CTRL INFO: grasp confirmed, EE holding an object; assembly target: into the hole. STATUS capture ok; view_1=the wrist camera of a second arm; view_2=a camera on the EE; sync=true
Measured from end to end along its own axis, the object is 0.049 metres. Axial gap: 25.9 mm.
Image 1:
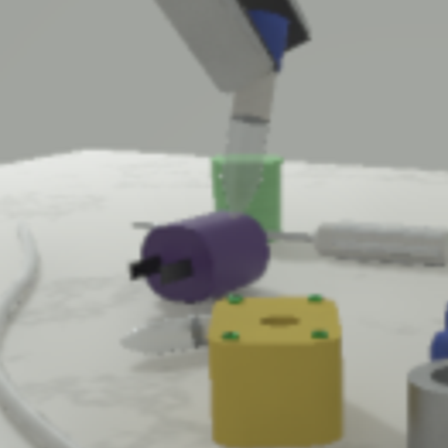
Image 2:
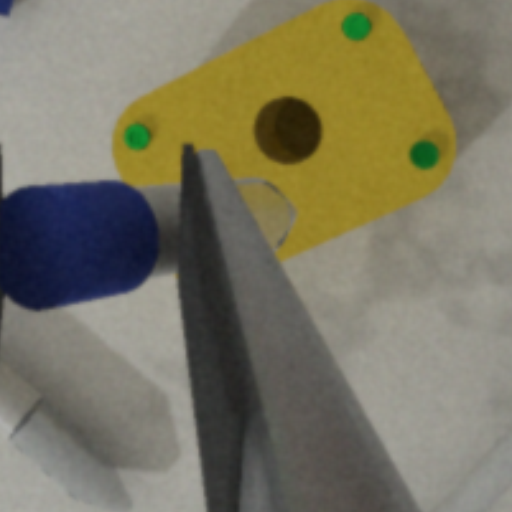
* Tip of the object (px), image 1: [235, 216]
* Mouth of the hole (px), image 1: [280, 321]
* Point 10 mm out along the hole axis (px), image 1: [279, 281]
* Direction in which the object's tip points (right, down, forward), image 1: [-0.14, 0.99, -0.02]
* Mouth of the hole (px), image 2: [287, 130]
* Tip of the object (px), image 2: [289, 212]
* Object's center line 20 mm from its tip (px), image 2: [202, 224]
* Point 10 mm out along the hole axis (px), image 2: [277, 132]
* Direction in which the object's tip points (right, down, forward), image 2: [0.62, 0.05, 0.78]
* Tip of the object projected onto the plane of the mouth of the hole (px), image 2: [313, 194]
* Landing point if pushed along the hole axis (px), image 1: [239, 320]
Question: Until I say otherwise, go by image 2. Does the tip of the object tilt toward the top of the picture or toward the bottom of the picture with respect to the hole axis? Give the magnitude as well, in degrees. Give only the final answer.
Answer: 0.9° down
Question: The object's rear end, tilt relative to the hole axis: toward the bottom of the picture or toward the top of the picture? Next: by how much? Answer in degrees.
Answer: 0.9° up
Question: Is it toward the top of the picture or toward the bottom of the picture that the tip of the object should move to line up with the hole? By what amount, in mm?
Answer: 9.5 mm up
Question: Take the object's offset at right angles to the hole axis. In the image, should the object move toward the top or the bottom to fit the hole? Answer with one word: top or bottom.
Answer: top
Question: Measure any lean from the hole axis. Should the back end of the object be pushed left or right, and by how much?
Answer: Right, 20.3°
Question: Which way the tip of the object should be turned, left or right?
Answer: It should be turned to the left.
